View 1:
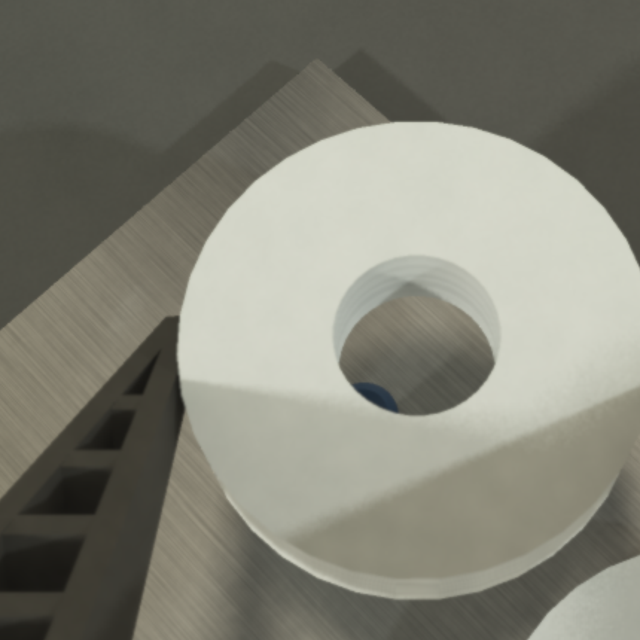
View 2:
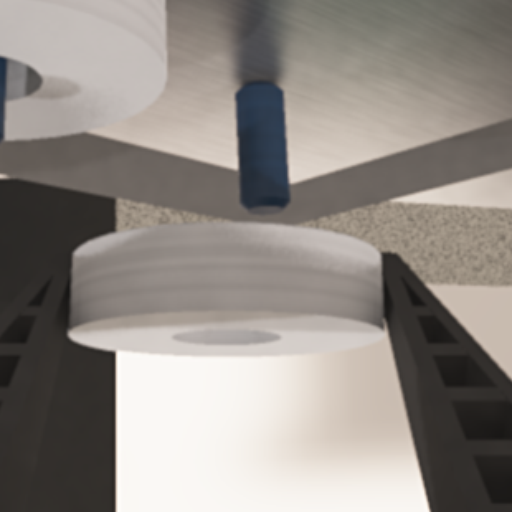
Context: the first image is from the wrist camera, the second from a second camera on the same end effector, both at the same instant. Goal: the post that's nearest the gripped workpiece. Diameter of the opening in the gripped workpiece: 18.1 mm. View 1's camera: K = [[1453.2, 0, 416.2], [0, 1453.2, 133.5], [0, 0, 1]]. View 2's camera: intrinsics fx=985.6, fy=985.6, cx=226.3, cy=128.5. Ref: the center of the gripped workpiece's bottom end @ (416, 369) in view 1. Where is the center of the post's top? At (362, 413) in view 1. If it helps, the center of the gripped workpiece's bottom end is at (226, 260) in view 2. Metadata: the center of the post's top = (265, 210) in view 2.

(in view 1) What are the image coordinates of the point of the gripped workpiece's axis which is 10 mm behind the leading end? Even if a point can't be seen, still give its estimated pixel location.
(416, 341)
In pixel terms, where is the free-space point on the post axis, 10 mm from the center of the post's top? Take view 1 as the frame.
(355, 387)
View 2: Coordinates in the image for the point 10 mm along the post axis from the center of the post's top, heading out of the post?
(268, 269)
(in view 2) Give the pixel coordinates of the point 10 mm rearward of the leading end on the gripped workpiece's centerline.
(226, 320)
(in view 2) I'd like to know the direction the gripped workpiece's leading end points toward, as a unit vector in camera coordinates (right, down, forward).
[0.00, -0.94, 0.35]
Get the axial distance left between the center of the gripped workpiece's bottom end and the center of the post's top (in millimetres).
7.6
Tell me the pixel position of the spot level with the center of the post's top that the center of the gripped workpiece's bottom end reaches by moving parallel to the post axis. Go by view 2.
(225, 216)
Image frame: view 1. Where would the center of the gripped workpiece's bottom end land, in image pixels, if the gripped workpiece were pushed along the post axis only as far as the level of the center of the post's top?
(419, 390)
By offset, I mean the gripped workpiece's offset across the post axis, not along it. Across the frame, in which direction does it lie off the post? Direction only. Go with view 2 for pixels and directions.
left
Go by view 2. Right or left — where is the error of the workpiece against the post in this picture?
Left
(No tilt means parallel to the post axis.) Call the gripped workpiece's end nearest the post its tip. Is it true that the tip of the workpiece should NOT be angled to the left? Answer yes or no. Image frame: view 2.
no
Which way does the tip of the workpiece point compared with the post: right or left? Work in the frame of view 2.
Right
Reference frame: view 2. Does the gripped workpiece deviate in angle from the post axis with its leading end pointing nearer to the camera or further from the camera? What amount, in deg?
1° further
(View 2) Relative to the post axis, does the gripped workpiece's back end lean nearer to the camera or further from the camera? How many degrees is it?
1° nearer
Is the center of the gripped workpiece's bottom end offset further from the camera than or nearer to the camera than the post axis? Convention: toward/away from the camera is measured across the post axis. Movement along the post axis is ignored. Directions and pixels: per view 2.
further
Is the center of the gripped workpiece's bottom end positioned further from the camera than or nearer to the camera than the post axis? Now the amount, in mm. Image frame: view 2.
2.6 mm further
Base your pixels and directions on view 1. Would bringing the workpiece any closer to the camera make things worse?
No
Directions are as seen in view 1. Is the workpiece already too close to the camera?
No
